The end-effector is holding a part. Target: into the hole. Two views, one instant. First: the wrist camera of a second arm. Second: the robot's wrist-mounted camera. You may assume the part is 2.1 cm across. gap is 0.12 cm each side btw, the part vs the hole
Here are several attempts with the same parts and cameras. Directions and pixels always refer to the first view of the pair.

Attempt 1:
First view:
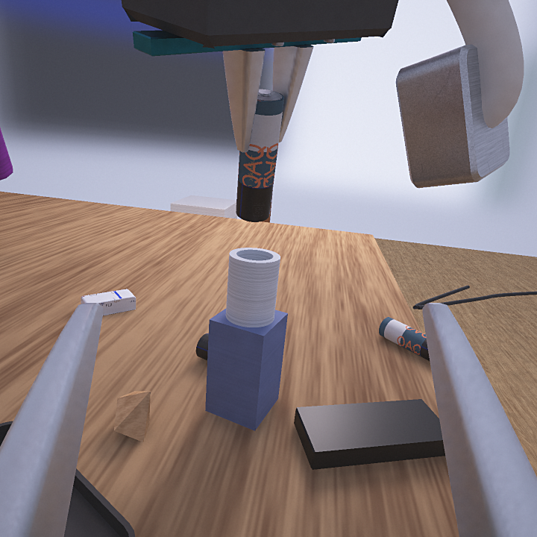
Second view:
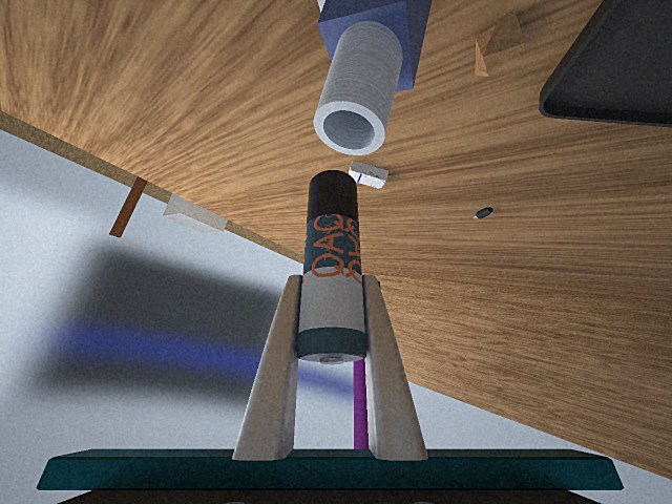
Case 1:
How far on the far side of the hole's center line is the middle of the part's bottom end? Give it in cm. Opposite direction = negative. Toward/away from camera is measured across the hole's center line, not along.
0.49

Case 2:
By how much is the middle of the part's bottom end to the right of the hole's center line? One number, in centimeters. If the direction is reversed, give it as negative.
-0.34

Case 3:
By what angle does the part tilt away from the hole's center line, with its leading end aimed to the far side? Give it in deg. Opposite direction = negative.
21

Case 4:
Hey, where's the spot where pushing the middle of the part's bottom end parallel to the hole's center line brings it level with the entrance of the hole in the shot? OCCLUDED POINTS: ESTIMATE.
(249,252)

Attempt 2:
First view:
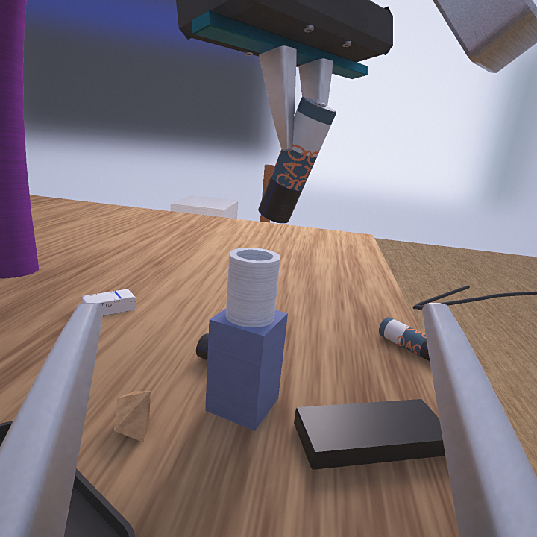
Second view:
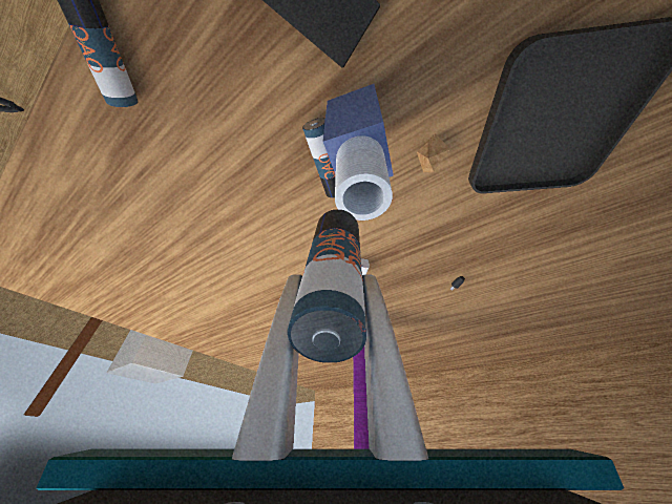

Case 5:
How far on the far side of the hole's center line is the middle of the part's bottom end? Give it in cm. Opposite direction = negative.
1.04

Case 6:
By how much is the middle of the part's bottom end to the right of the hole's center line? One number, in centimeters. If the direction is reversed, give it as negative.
0.95

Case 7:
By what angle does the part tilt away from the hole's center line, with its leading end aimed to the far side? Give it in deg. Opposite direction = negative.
13

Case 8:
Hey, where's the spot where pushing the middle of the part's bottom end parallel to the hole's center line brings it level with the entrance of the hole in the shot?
(270,251)

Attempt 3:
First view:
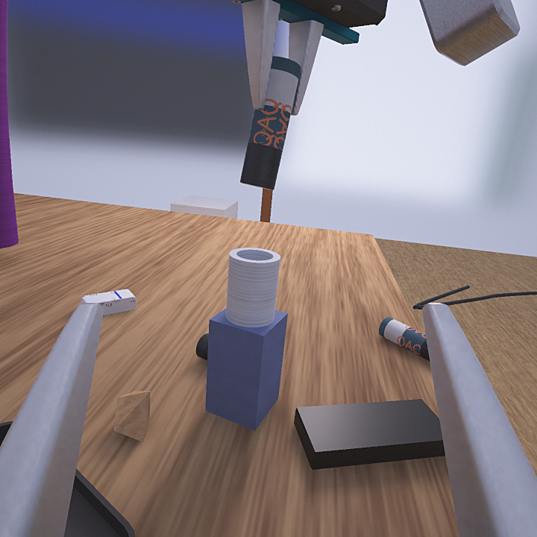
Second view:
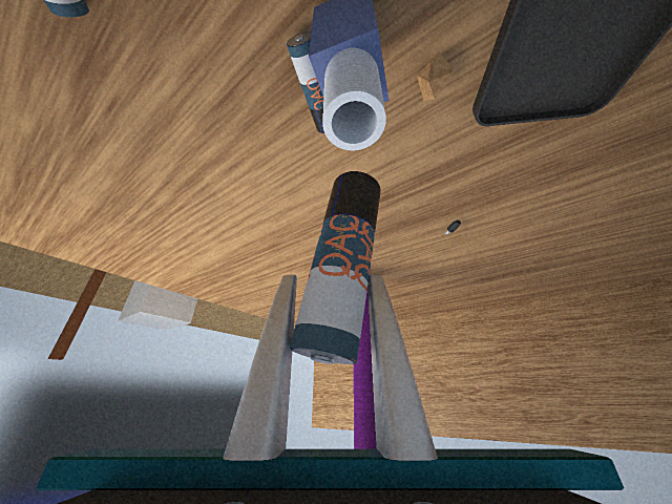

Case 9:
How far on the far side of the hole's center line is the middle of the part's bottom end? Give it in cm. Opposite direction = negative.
0.22

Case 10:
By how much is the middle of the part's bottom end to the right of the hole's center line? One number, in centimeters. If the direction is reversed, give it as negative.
-0.21

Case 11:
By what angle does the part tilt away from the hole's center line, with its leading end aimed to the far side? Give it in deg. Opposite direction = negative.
-8

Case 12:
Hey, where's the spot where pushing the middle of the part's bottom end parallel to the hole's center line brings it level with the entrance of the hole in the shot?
(251,253)

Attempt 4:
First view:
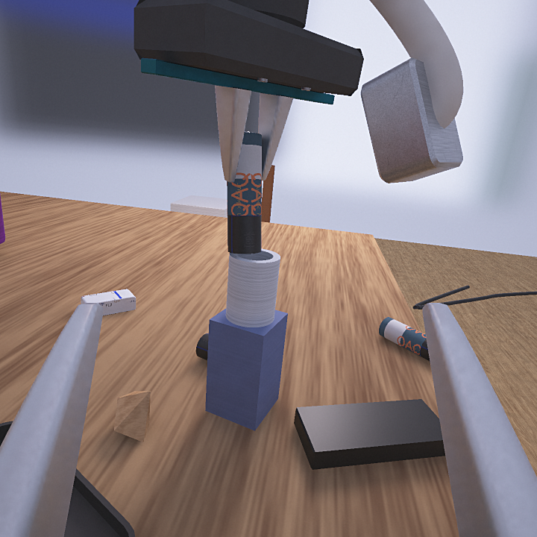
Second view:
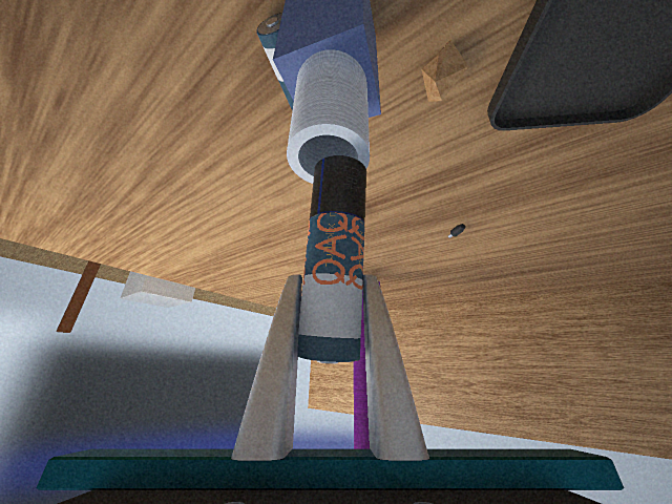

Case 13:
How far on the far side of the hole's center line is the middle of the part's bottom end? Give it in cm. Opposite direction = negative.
-0.03

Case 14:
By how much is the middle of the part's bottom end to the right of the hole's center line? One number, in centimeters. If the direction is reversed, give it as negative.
-0.66

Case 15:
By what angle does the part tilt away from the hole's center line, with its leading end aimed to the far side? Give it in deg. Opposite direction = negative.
-8

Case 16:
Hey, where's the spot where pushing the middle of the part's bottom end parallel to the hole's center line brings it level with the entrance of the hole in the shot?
(244,254)

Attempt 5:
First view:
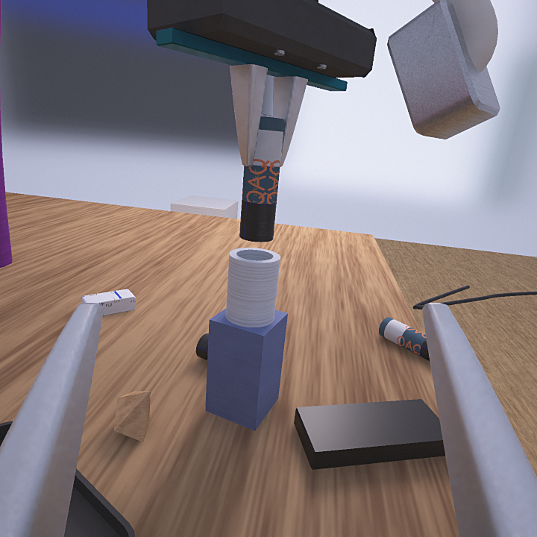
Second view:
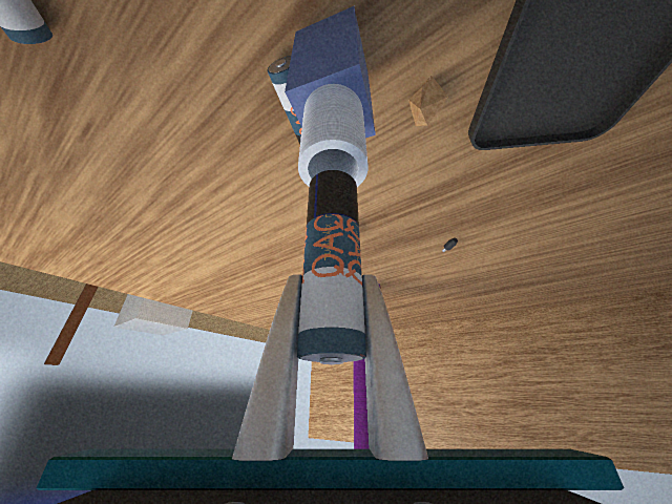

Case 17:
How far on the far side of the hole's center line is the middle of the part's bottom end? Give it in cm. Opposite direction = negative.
0.00

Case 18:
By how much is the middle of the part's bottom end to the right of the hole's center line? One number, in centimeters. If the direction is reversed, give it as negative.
0.00

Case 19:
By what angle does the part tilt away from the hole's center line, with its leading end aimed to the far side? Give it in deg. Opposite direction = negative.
0

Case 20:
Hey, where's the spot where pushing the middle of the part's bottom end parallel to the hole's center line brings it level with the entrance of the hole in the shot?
(255,254)
